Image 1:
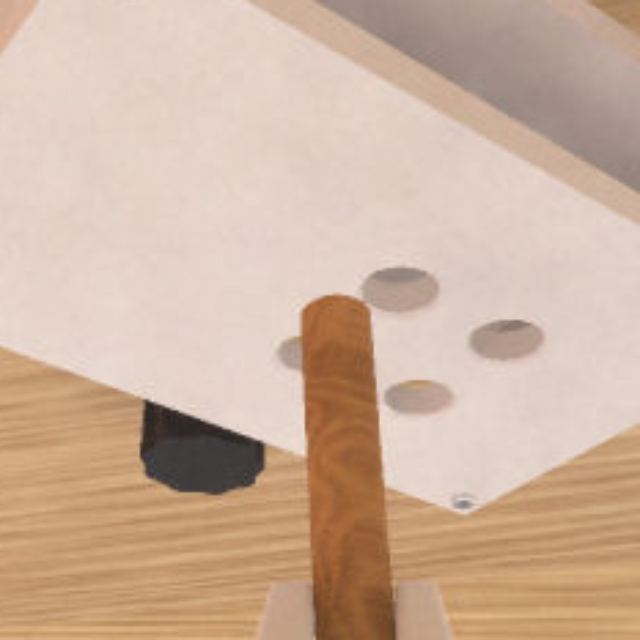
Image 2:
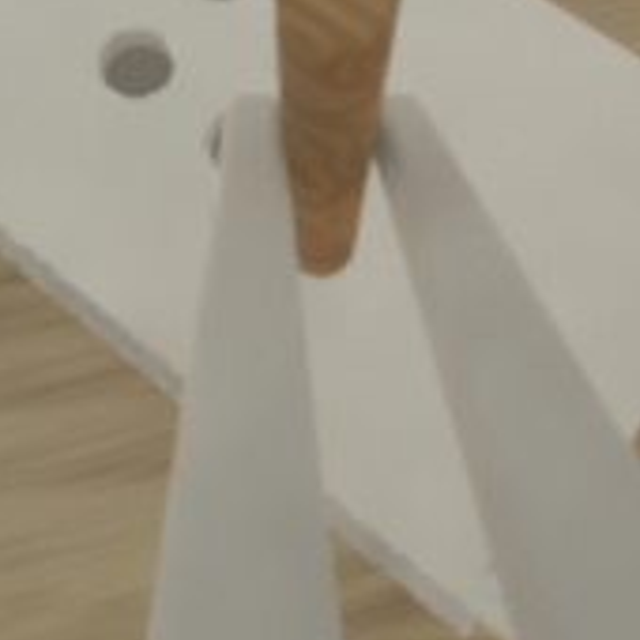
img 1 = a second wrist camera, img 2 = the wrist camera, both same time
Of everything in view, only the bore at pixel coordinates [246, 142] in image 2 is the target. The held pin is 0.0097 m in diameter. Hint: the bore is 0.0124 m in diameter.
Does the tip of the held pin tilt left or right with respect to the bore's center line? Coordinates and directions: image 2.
right
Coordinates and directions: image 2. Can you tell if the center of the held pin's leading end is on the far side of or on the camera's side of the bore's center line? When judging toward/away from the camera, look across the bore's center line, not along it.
camera's side
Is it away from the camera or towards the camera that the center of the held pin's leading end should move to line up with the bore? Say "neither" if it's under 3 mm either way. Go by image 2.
away
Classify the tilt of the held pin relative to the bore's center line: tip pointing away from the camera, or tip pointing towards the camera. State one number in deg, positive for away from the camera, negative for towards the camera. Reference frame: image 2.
2
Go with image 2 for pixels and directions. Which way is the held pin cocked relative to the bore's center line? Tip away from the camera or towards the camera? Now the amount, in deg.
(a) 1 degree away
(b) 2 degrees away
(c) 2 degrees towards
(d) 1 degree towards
b
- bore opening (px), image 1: [399, 293]
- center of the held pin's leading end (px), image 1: [335, 313]
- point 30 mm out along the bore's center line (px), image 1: [402, 459]
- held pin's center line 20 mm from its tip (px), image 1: [343, 437]
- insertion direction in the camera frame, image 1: [0.00, -0.89, 0.46]
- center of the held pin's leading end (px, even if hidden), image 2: [320, 243]
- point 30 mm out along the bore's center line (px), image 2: [250, 69]
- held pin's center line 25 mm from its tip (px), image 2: [323, 194]
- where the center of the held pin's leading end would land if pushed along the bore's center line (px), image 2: [311, 275]
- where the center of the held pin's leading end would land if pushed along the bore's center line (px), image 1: [336, 205]
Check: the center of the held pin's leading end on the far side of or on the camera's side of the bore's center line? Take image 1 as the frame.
camera's side
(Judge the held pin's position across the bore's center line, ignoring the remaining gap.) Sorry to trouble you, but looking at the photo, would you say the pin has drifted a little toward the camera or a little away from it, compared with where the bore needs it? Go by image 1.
toward
